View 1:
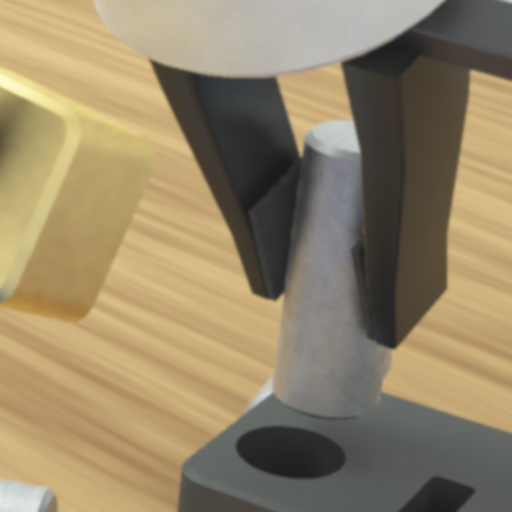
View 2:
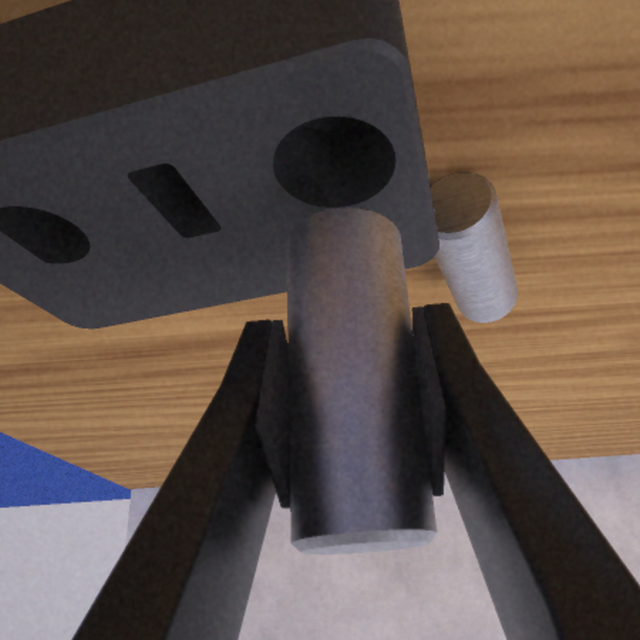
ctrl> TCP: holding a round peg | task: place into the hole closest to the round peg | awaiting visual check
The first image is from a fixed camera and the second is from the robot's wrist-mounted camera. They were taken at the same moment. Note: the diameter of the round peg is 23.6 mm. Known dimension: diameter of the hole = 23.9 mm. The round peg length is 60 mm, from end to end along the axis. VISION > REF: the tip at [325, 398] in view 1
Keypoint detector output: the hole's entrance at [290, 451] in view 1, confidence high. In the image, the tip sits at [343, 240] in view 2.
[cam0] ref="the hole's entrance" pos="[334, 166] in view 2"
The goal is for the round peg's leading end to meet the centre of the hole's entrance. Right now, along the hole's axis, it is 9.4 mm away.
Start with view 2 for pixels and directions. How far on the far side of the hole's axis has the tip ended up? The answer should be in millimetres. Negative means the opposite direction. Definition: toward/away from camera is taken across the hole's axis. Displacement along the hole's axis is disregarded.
11
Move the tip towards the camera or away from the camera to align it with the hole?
towards
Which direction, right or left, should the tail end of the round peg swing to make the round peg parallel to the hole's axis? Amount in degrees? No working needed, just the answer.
0°
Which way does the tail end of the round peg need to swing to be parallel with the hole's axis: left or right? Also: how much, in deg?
0°
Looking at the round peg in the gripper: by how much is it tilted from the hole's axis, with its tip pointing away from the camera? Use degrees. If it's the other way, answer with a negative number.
0
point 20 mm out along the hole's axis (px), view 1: [302, 369]
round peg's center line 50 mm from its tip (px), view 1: [355, 183]
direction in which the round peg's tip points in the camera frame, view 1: [-0.07, 0.90, 0.43]
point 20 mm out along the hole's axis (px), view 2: [340, 251]
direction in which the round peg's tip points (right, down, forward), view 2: [-0.07, -0.91, 0.41]
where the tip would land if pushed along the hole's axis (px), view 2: [341, 204]
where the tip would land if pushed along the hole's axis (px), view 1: [319, 435]
